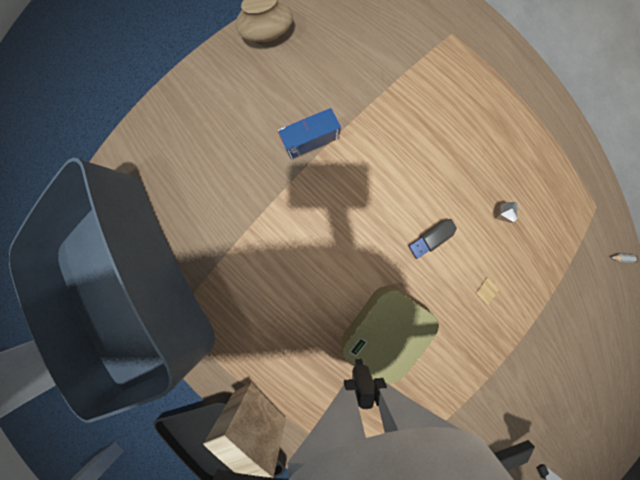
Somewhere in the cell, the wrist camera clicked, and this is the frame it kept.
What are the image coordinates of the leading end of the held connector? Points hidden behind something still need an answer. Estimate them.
[358, 366]

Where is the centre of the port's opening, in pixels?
[358, 347]

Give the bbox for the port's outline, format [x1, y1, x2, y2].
[350, 338, 366, 355]

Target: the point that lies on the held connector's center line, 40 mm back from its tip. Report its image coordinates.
[366, 400]

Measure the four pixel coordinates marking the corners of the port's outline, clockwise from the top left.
[360, 338], [366, 342], [355, 355], [350, 352]

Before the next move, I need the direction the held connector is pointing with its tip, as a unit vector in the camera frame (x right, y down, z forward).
[-0.01, 0.01, 1.00]

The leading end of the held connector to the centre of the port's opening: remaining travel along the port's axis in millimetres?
23.6 mm

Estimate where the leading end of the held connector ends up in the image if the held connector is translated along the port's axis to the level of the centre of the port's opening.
[354, 351]

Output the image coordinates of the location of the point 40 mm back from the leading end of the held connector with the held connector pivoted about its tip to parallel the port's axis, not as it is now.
[366, 401]

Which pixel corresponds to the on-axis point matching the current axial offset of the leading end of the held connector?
[362, 361]

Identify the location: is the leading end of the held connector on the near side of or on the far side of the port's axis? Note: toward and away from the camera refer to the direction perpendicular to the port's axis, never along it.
Far side

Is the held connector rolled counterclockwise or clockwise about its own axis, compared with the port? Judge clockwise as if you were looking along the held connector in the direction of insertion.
Counterclockwise

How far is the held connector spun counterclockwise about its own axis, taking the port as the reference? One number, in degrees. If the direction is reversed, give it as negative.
34

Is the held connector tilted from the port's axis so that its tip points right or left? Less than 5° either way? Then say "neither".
neither

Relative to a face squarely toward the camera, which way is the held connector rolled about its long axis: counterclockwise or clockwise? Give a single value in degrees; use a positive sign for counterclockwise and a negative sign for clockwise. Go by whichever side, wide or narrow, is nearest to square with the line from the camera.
-14

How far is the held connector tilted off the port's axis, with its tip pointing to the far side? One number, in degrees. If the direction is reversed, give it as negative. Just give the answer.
0
